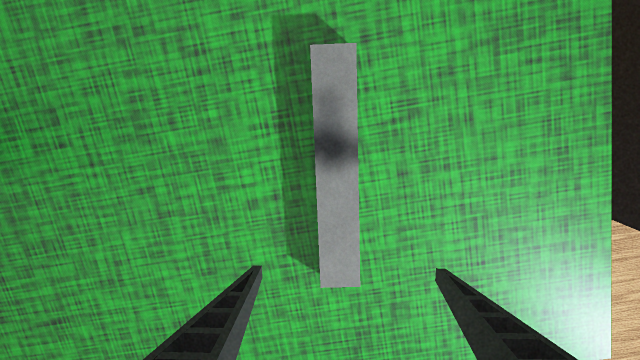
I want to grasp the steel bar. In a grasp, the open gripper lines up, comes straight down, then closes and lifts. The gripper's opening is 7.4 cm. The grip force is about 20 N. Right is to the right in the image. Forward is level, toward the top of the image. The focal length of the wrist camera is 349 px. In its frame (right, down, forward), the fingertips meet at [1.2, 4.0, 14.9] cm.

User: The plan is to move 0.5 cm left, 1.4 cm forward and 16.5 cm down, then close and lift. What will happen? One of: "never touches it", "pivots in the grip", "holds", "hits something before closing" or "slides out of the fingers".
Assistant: holds

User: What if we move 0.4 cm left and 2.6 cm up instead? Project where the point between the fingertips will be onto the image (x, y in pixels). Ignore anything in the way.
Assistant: [342, 307]

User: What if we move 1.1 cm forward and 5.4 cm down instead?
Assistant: [343, 210]
